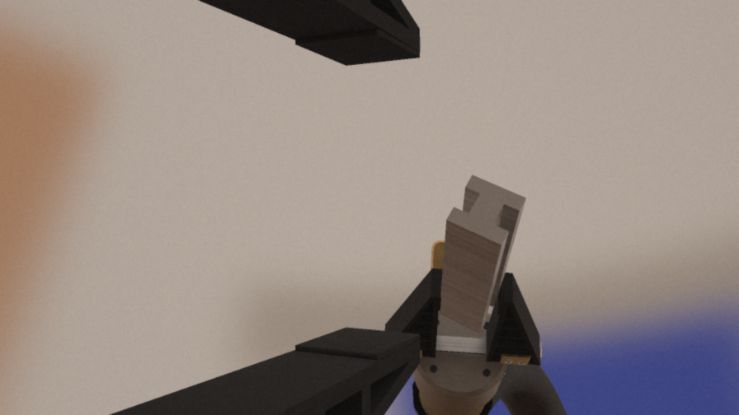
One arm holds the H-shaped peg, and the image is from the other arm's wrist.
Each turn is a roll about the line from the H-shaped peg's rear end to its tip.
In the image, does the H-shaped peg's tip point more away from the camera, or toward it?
Toward

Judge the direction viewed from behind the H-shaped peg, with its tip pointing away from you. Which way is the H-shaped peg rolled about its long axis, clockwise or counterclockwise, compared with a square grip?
Counterclockwise

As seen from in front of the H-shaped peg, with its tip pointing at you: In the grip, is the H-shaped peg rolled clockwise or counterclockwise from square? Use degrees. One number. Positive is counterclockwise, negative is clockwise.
-24.6

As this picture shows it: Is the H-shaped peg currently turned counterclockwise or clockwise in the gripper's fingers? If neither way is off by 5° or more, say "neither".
Clockwise
